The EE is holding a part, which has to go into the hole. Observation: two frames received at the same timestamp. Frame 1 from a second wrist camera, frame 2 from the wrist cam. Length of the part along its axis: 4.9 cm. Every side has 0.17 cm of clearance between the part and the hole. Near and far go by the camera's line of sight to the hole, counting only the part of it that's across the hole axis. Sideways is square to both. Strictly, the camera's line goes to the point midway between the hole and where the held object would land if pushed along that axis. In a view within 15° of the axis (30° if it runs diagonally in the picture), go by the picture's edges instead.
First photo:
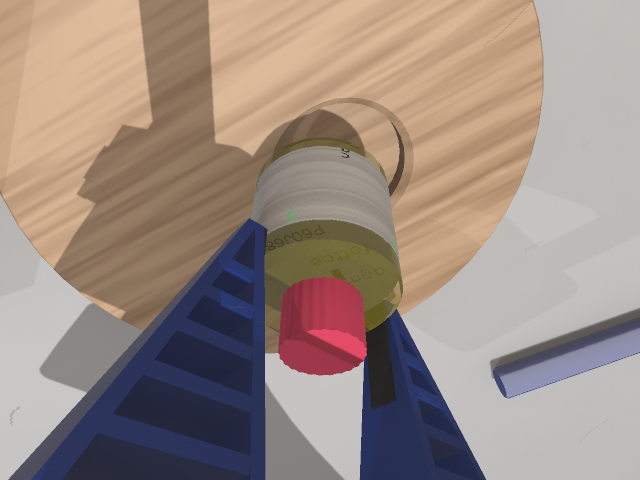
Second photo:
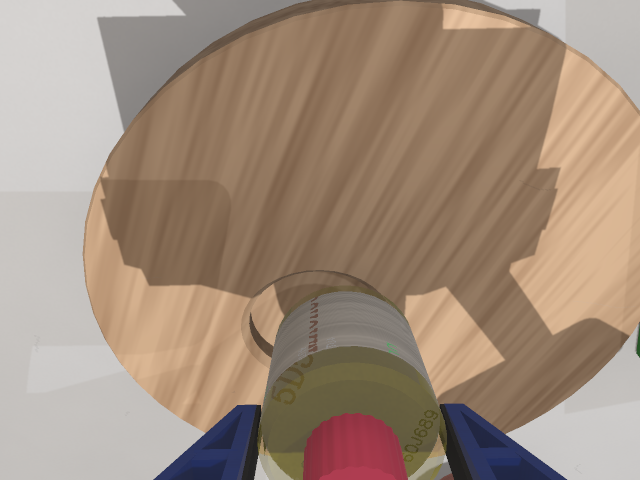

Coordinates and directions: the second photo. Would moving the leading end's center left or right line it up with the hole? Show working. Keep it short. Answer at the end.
Leading end at (343, 345), hole at (317, 330)
Gap along the axis ≈ 10.3 mm
Pushed straight in, it lands at (341, 316)
Its miss has a component of 24.6 px right
Scale that way ≈ 3.74 px/mm
Offset = 24.6 / 3.74 = 6.6 mm
Answer: Left

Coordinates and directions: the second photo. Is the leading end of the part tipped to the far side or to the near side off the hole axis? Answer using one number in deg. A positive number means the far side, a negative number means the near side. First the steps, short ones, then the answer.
If it were straight, the part would be seen about 47° from end-on
It's seen about 30° from end-on
Its back end leans 47 - 30 = 17° to the near side, so its leading end points to the far side
Answer: 17

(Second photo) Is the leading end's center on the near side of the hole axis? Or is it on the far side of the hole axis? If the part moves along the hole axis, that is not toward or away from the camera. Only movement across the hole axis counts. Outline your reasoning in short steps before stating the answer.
The second photo: leading end at (343, 345), hole at (317, 330)
The first photo: leading end at (321, 187), hole at (343, 170)
Let g be the gap along the axis, d the offset away from the second photo's camera, and s the offset to the right in the second photo
s ≈ 6.6 mm
In the second photo it looks 3.9 mm out along the axis: 0.71 g + 0.71 d - 0.02 s = 3.9
In the first photo it looks -7.0 mm across the axis (right is positive): 0.91 d - 0.42 s = -7.0
Solving: g = 10.3 mm, d = -4.6 mm
Answer: Near side

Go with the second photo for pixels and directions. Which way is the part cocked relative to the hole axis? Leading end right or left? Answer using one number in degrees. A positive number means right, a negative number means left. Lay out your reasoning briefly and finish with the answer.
Leading end at (343, 345)
30 mm back along its center line: (350, 427)
If it were straight, that would be at (353, 459)
The difference has a component of 1.9 px left
At about 5.23 px/mm, that's 1.9 / 5.23 = 0.4 mm
Its back end leans asin(0.4 / 30) = 1° that way, so its leading end points right
Answer: 1

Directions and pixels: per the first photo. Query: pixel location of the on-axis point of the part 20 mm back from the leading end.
(322, 243)

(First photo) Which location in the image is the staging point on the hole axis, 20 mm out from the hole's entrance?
(360, 204)

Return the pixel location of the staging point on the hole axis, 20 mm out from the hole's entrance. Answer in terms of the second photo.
(319, 391)

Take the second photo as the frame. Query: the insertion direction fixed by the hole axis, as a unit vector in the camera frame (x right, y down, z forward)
[-0.02, -0.57, 0.82]

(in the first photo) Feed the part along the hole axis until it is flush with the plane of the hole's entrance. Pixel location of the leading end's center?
(315, 171)

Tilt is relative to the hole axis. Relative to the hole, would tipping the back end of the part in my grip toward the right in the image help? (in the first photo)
Yes

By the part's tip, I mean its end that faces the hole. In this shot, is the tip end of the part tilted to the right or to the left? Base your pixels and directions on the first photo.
It's tilted to the right.
